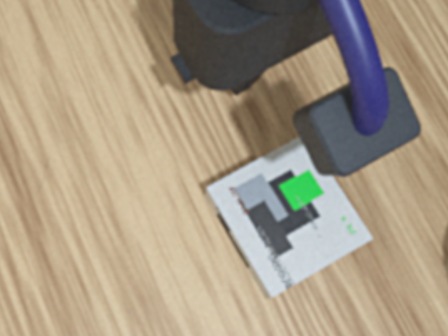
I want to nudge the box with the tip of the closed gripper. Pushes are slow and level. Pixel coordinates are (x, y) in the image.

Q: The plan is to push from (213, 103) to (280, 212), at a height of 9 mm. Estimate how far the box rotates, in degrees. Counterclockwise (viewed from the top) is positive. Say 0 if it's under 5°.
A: 0

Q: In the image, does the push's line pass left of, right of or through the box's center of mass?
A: Through it

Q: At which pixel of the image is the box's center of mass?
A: (285, 216)

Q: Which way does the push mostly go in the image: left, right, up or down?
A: down
